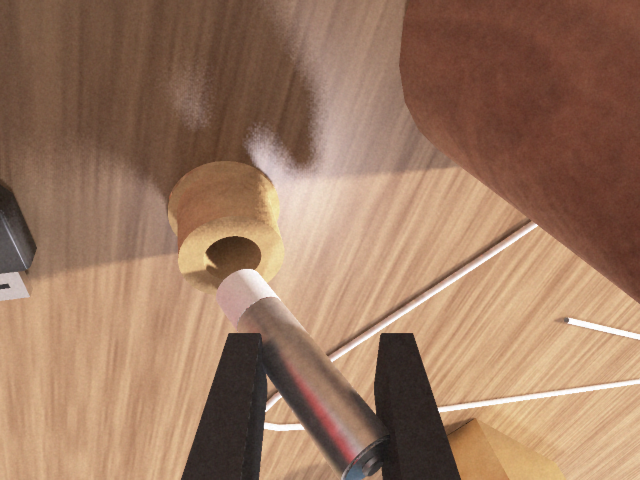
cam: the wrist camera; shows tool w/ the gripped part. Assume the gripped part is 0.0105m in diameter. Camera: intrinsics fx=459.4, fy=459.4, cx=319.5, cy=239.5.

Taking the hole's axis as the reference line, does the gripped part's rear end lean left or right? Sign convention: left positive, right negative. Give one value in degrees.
-20

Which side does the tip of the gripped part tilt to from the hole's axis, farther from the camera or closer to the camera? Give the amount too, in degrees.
Closer, 1°

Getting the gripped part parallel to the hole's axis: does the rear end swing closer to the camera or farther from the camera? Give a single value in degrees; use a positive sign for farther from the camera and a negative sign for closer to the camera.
-1

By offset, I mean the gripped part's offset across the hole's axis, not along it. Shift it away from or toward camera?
Toward

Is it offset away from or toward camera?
Away
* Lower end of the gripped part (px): (238, 288)
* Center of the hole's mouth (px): (232, 258)
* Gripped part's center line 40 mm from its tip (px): (353, 440)
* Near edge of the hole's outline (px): (229, 236)
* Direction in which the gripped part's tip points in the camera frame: [-0.57, -0.54, 0.62]
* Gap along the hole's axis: 2 mm
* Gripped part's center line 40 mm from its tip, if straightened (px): (268, 477)
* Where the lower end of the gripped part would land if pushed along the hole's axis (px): (237, 282)
